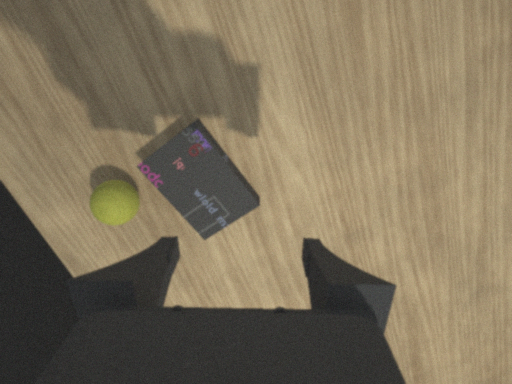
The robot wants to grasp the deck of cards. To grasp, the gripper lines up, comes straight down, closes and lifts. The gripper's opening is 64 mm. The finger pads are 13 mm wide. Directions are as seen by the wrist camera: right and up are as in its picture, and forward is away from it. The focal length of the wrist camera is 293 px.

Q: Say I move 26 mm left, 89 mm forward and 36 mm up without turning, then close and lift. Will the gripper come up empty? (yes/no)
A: yes

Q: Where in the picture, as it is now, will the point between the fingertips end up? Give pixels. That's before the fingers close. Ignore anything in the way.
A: (214, 182)
